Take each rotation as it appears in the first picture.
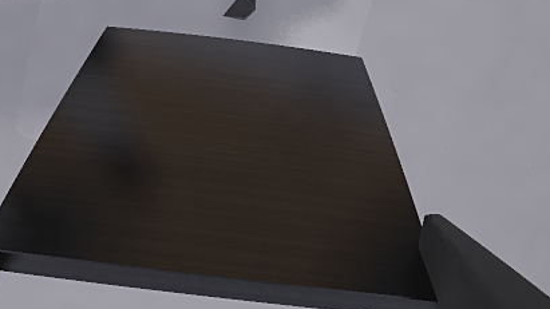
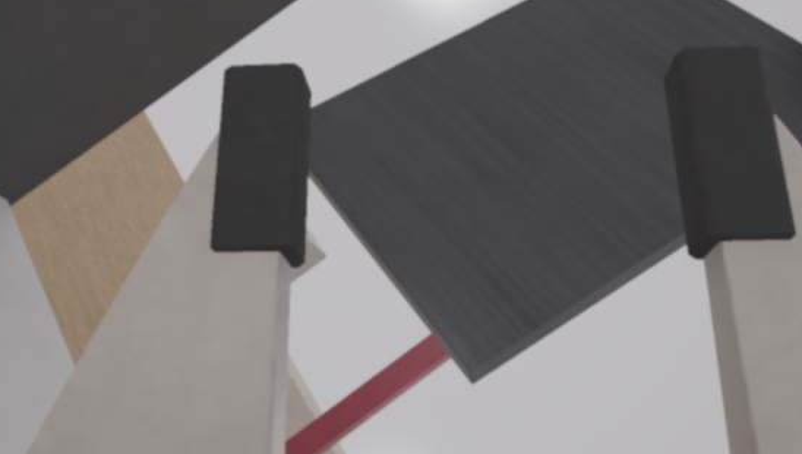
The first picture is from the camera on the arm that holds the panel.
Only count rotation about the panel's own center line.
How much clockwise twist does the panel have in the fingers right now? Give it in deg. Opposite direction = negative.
6

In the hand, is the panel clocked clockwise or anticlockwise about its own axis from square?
clockwise
